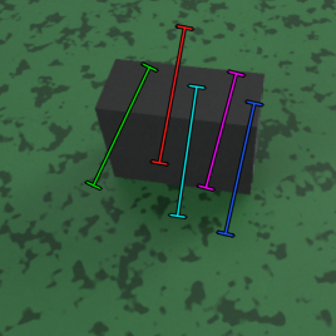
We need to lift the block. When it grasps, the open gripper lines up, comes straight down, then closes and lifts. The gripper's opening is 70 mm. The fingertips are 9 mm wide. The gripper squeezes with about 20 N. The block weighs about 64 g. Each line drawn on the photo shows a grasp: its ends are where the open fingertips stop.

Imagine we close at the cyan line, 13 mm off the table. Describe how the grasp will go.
It's held firmly, and lifts cleanly.
